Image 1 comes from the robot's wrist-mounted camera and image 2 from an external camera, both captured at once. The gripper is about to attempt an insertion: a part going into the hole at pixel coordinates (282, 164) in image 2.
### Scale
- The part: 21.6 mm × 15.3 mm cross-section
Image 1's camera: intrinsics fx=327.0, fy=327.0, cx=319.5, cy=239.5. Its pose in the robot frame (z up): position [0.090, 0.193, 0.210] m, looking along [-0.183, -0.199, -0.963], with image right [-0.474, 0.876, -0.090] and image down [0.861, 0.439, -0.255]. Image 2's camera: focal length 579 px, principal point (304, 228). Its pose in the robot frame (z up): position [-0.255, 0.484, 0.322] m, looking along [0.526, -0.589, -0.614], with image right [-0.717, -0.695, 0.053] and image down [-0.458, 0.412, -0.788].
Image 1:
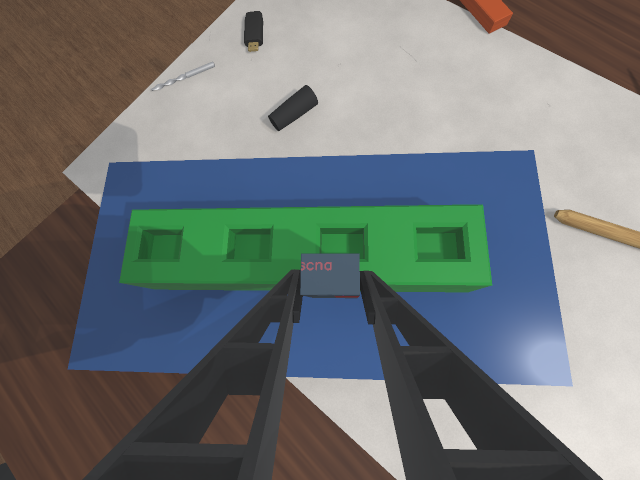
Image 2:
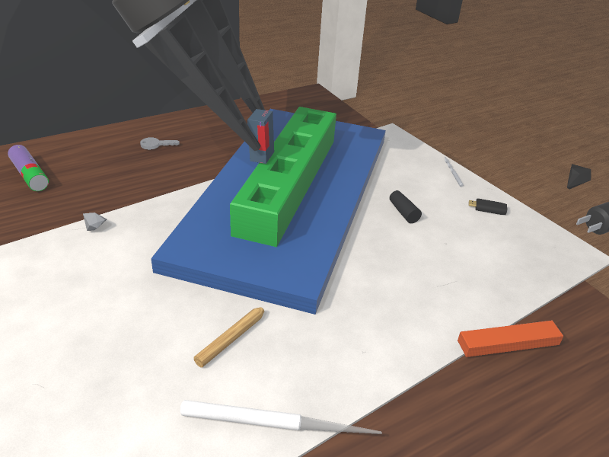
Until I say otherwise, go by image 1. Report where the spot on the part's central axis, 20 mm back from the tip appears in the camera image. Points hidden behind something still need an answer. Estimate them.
(332, 278)

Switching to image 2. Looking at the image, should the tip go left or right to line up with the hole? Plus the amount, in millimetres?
Right, 18.2 mm

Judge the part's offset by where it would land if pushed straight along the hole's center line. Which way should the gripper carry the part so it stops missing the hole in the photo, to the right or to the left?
It should carry it to the right.

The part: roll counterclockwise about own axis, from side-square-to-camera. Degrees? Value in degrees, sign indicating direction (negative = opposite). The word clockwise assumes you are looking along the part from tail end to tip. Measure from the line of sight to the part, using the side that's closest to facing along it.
-21.6

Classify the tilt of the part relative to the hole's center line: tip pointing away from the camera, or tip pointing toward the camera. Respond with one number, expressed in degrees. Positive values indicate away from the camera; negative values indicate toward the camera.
-1.0

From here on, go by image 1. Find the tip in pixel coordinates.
(334, 282)

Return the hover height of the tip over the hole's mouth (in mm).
1.7 mm

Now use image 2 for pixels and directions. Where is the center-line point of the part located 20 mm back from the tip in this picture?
(261, 136)

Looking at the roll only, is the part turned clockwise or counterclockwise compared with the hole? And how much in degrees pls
0.0°

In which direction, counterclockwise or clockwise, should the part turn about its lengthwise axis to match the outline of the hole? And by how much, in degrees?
0.0°

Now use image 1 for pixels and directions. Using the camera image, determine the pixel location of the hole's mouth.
(341, 242)

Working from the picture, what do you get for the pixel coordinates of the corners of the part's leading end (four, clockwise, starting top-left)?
(313, 266), (357, 266), (357, 298), (312, 297)

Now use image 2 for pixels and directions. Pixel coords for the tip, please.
(262, 156)

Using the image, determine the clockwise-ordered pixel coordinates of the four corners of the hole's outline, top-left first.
(278, 156), (295, 160), (287, 172), (269, 169)

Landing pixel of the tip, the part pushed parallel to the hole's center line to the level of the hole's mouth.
(262, 158)

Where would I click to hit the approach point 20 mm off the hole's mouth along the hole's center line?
(283, 144)

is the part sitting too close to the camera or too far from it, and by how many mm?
too far from the camera, 9.5 mm

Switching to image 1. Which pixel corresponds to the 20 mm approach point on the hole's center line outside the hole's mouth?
(340, 231)

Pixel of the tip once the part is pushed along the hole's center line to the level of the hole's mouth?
(335, 282)

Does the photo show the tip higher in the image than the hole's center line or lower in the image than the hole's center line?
Lower

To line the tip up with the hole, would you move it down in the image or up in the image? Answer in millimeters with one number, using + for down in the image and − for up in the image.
-20.3
